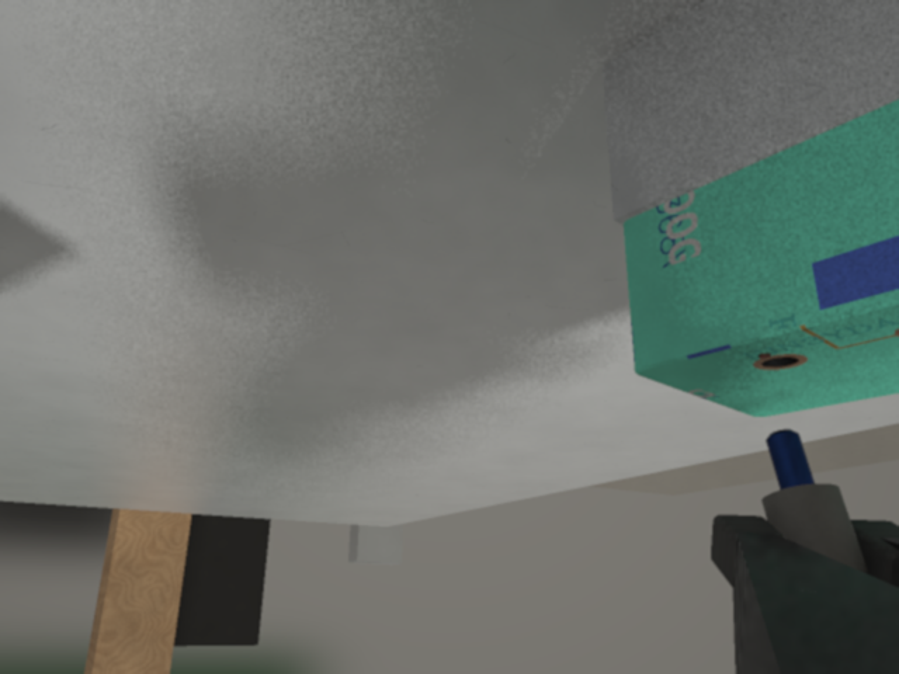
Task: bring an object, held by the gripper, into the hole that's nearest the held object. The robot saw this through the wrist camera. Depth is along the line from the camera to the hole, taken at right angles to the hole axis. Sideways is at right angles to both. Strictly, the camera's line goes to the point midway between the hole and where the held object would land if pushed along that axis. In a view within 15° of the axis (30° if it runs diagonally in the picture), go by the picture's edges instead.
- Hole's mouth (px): [780, 362]
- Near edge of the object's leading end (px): [780, 429]
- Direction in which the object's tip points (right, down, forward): [-0.06, -0.87, 0.48]
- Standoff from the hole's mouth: 13.2 mm
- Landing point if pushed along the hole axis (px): [770, 361]
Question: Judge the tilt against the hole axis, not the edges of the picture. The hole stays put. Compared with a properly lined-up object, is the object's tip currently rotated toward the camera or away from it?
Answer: The tip is rotated 6° away from the camera.
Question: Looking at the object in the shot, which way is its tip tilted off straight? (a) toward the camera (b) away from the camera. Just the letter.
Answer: b
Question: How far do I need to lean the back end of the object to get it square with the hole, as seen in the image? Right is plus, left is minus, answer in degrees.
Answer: -8°
